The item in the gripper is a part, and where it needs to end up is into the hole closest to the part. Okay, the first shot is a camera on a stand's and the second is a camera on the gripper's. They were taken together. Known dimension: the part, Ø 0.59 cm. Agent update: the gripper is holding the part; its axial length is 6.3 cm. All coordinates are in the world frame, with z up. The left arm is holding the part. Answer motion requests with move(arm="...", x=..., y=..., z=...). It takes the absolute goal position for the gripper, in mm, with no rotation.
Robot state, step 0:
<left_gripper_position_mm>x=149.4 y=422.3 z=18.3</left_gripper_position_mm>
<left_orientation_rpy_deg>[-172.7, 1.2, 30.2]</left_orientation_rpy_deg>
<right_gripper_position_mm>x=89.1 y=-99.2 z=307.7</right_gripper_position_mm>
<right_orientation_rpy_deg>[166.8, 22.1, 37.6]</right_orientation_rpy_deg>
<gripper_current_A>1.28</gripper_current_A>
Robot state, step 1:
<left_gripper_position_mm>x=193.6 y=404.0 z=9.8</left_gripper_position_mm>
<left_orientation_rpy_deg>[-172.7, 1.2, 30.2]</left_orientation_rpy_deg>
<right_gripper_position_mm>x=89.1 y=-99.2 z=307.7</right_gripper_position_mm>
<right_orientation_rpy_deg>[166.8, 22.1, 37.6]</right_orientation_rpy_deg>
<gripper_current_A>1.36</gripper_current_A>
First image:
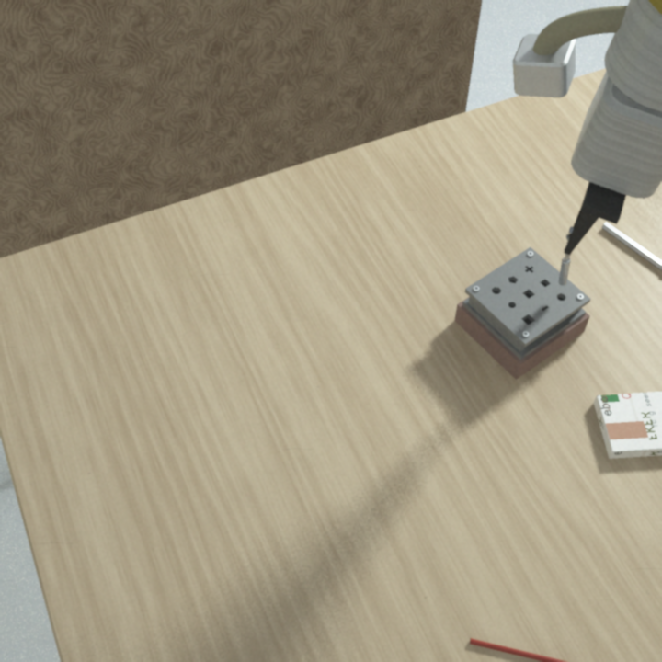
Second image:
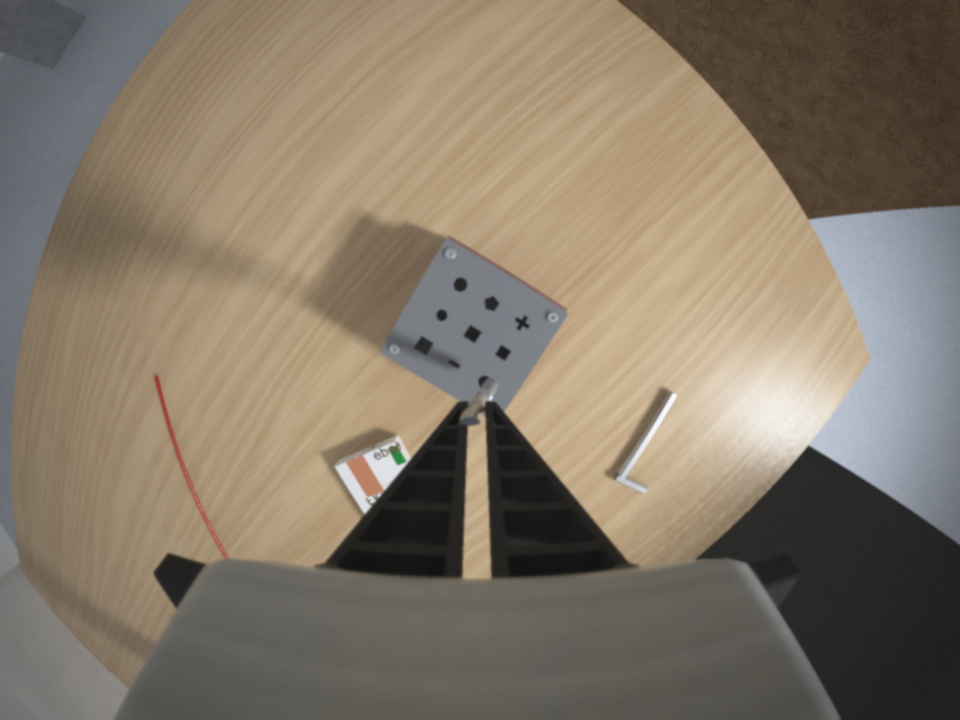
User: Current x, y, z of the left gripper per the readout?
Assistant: x=193.6 y=404.0 z=9.8

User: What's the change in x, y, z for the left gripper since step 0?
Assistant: x=44.2 y=-18.3 z=-8.5

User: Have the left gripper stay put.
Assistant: move(arm="left", x=193.6, y=404.0, z=9.8)
